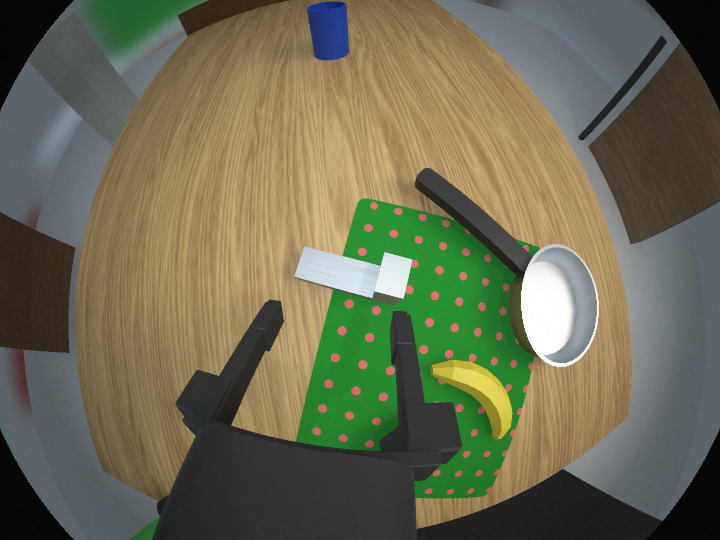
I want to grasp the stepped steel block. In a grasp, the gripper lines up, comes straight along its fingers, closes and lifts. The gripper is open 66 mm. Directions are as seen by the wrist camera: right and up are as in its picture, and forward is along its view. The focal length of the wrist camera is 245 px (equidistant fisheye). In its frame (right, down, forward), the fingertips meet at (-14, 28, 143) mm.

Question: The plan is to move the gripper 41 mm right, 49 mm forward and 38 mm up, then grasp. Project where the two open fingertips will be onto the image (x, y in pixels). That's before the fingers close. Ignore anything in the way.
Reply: (351, 254) and (433, 261)

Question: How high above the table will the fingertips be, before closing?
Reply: 41 mm

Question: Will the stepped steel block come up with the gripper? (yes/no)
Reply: yes

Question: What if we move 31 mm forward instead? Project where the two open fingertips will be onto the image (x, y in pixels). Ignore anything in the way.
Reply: (295, 305) and (385, 312)

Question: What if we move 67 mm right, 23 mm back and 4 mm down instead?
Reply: (398, 329) and (509, 331)

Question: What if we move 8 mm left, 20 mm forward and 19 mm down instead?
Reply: (282, 332) and (375, 342)

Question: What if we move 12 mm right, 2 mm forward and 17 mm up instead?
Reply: (302, 284) and (411, 292)
